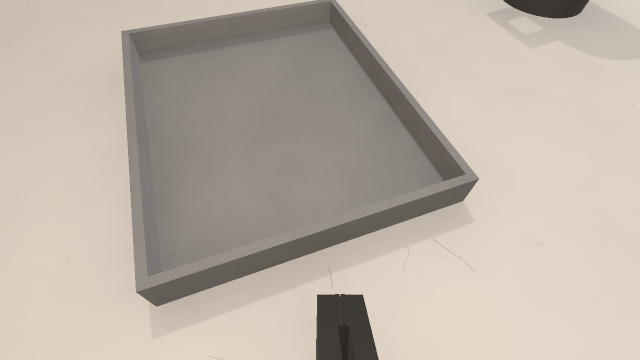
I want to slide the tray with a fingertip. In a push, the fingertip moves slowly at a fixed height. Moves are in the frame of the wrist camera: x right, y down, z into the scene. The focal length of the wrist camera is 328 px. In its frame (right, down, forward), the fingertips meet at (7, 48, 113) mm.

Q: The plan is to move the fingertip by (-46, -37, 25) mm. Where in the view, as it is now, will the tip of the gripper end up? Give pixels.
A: (226, 205)

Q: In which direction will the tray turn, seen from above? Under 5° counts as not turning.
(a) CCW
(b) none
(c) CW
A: c
